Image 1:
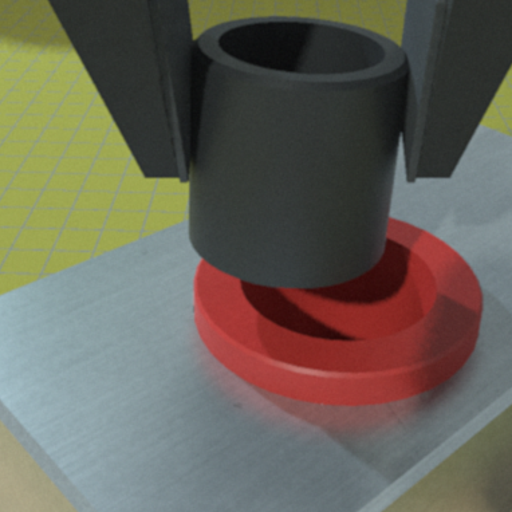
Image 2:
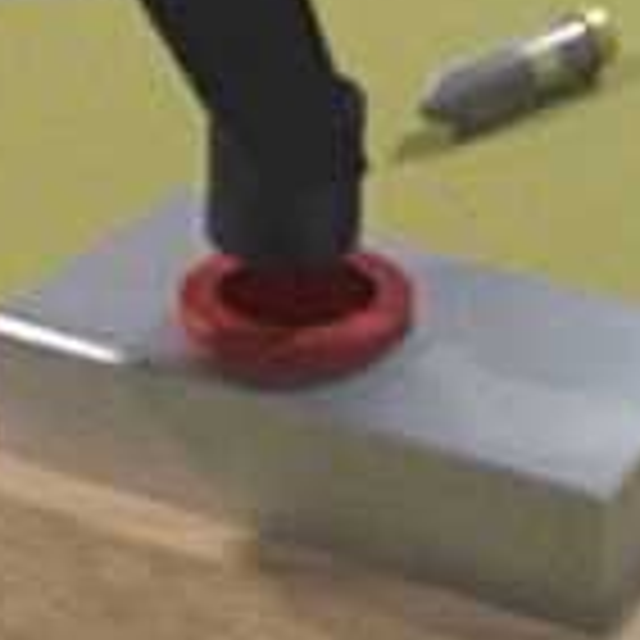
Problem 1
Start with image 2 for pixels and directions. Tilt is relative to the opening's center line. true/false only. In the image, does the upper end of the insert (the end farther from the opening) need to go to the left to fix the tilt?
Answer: true

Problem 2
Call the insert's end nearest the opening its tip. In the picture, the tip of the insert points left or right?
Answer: left

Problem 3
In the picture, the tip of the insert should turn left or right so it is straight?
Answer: right

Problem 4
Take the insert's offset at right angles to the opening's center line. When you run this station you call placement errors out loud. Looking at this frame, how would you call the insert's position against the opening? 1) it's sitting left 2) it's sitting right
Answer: 1

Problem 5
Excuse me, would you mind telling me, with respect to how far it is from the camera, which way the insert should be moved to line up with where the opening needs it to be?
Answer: Nearer the camera

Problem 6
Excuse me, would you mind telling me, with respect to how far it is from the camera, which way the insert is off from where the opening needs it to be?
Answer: Too far from the camera

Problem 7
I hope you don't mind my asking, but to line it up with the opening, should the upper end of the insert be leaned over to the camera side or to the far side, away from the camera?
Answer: Far side
